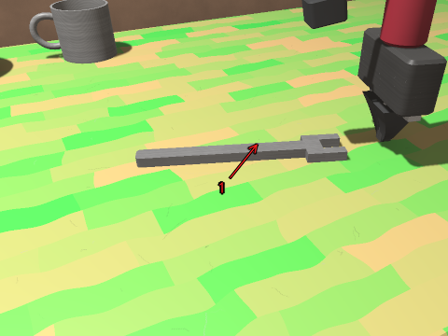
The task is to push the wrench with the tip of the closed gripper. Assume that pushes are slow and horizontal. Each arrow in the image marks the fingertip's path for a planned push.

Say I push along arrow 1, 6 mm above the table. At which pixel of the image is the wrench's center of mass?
(251, 152)

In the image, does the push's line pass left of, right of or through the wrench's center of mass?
Through it

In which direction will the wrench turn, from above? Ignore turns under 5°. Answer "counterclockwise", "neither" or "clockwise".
neither
